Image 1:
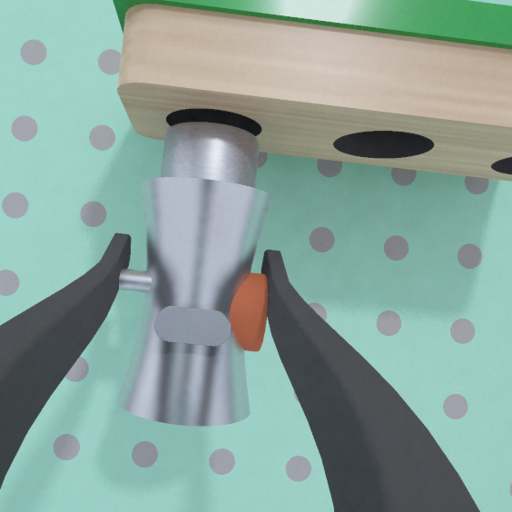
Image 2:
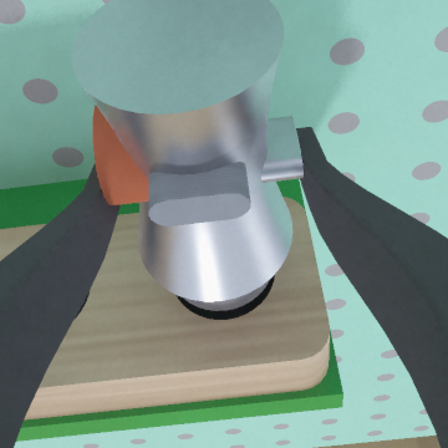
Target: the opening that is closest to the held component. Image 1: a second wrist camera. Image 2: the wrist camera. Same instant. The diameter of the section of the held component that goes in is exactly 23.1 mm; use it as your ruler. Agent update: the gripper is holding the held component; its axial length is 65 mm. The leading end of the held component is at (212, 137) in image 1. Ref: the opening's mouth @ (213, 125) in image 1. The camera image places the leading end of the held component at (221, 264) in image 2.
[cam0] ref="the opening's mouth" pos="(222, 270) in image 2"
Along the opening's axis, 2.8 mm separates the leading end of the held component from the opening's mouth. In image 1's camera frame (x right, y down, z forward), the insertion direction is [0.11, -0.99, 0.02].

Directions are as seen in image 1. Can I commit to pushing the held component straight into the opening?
Yes. It's lined up and straight, so guide it straight in.
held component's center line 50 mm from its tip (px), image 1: (190, 342)
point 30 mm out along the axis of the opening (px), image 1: (200, 248)
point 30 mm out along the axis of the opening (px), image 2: (206, 188)
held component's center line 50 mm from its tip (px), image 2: (190, 105)
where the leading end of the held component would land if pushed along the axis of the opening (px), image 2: (222, 270)
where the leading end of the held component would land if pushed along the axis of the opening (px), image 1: (213, 125)
